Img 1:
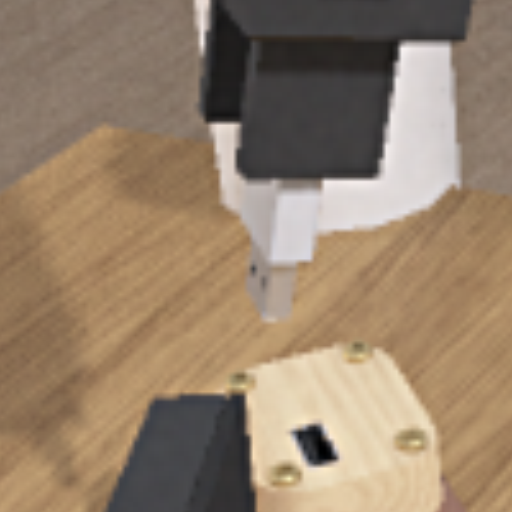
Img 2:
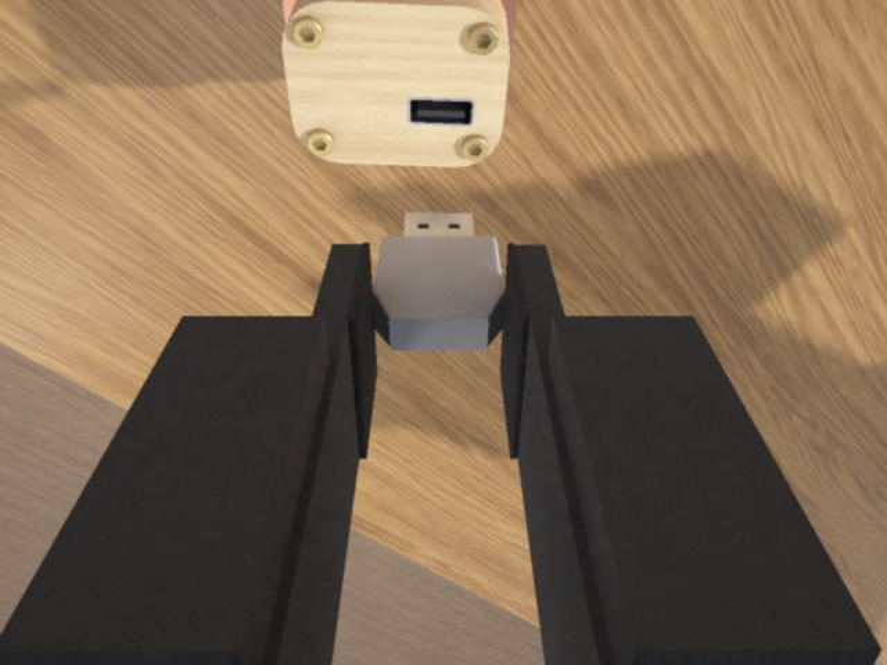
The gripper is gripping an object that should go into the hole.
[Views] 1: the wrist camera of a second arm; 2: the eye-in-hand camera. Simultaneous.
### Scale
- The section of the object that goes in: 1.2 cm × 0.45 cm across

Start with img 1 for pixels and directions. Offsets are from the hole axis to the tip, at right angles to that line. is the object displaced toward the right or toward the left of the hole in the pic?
toward the left
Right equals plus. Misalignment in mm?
-4.6 mm
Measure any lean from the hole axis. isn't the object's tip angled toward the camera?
yes
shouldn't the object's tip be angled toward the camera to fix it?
no
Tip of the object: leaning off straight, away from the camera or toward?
Toward
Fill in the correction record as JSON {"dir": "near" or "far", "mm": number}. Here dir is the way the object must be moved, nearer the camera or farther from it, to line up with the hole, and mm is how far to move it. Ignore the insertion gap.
{"dir": "far", "mm": 1.1}
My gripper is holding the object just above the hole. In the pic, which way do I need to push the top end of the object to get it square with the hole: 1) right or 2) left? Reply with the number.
2
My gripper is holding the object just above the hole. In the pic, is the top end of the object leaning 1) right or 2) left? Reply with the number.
1
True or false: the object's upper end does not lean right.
false
